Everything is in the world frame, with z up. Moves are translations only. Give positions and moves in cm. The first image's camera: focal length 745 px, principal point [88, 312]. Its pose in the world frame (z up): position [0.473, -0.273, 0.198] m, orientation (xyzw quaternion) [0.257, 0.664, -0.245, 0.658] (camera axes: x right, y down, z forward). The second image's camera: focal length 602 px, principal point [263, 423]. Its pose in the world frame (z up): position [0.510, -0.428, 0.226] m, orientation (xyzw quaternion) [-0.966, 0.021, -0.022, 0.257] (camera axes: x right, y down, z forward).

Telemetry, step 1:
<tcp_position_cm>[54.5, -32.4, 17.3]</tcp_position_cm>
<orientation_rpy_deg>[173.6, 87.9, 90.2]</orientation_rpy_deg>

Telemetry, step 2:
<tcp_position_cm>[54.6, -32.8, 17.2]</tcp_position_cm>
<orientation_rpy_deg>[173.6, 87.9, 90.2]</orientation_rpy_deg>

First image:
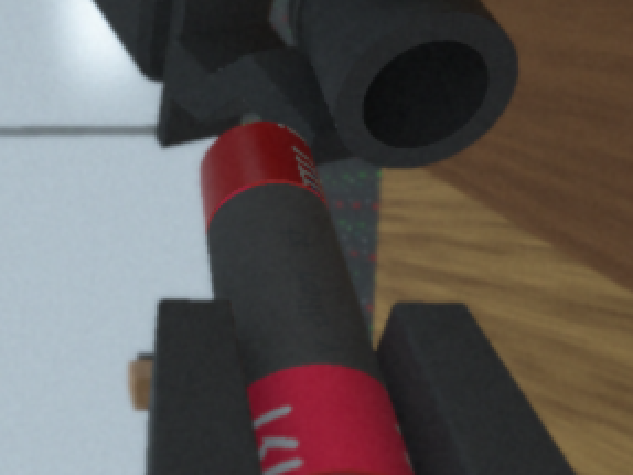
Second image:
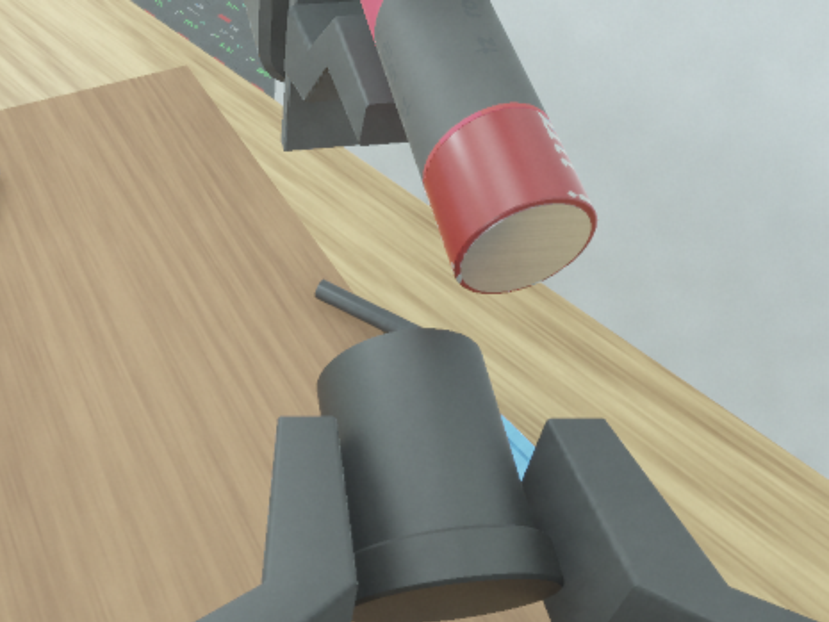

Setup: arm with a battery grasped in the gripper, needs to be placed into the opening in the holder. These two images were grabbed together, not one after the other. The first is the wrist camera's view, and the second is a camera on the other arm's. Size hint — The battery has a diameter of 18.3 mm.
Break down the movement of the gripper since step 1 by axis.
[0.1, -0.4, -0.1]
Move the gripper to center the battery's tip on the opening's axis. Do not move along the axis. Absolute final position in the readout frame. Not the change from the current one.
[53.4, -32.8, 14.7]
